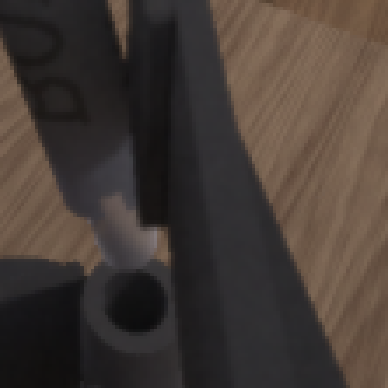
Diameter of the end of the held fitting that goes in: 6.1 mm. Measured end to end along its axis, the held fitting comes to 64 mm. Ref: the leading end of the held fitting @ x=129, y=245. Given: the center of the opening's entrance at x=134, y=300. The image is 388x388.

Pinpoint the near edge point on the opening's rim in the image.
x=133, y=333
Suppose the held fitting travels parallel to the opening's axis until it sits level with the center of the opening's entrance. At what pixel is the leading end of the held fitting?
x=128, y=281
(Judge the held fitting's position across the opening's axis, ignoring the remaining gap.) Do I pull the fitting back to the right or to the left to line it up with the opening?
right
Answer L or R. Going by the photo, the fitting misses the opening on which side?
L
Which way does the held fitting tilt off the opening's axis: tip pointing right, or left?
right
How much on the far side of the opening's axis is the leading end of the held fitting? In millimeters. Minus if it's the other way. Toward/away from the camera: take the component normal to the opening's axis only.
1.9
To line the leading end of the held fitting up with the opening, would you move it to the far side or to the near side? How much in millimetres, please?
near side, 1.9 mm
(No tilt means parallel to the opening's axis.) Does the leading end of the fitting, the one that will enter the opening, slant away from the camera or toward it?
away
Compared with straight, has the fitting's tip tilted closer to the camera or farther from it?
Farther from the camera.
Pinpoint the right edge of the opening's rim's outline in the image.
x=168, y=304
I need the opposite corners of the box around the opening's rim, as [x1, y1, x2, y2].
[101, 268, 167, 333]
